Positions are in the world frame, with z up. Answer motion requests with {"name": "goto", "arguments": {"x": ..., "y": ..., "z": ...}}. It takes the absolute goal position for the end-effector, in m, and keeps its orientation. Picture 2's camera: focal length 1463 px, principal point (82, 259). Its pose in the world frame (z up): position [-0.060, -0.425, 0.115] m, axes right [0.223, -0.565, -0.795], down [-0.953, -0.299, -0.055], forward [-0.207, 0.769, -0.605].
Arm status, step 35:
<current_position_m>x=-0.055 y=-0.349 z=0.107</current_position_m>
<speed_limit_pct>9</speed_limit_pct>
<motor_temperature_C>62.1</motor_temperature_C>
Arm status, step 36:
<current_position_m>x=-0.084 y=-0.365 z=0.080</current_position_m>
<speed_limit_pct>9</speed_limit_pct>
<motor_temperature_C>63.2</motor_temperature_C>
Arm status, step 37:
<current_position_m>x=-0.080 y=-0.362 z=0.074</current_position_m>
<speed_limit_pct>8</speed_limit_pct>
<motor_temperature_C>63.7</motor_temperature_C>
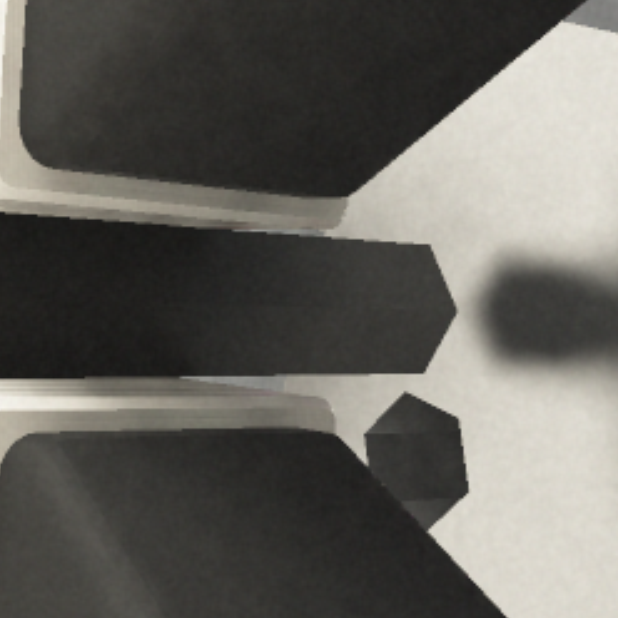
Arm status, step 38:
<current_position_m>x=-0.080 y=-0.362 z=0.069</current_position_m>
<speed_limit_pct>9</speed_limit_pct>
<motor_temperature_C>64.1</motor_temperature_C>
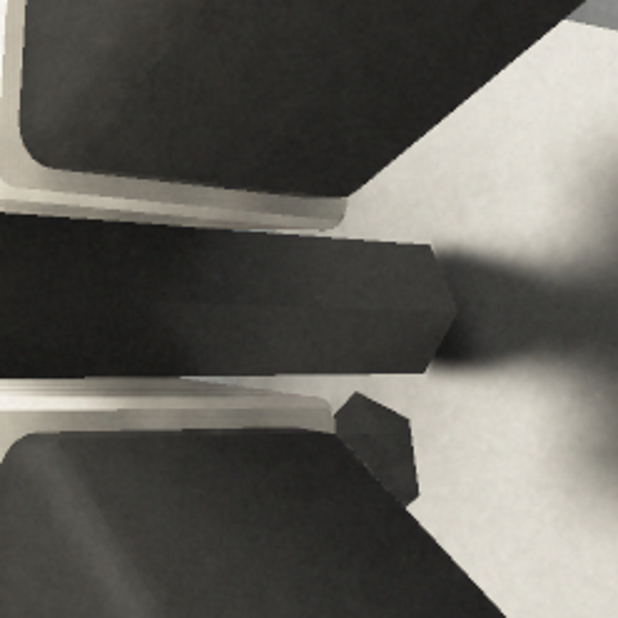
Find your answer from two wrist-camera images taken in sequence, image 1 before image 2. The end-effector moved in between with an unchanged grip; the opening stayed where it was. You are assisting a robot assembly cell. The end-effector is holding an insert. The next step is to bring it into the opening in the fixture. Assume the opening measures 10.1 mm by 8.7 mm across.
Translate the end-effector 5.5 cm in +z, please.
{"name": "goto", "arguments": {"x": -0.080, "y": -0.362, "z": 0.124}}
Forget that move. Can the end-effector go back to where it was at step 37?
{"name": "goto", "arguments": {"x": -0.080, "y": -0.362, "z": 0.074}}
